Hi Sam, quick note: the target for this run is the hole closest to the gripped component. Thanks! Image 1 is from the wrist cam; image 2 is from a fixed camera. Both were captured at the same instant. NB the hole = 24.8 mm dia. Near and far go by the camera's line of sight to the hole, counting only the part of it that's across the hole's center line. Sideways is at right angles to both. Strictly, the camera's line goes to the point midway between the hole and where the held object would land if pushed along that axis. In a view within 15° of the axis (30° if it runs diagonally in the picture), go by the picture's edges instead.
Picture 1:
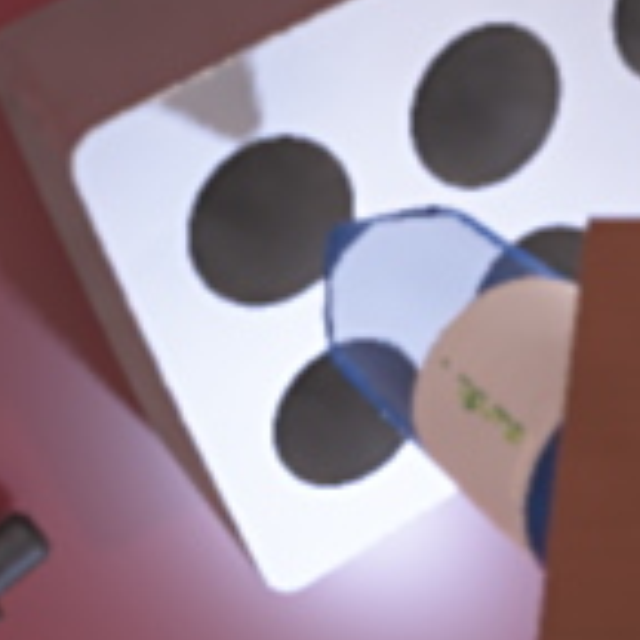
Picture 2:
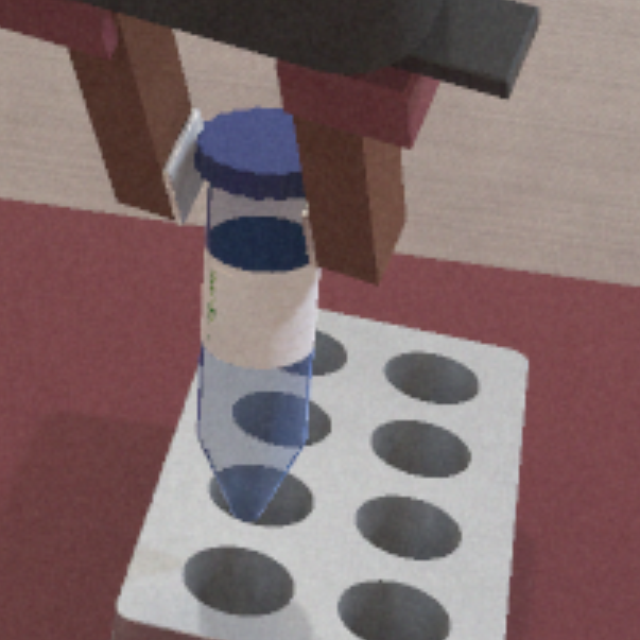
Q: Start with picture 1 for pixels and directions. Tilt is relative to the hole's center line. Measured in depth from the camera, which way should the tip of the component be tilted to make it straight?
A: Toward the camera

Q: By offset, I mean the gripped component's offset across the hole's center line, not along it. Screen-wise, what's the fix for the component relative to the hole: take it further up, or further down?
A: Take it further down on the screen.

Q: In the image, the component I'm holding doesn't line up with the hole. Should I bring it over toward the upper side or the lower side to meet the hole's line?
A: lower

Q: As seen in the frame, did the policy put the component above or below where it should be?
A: Above
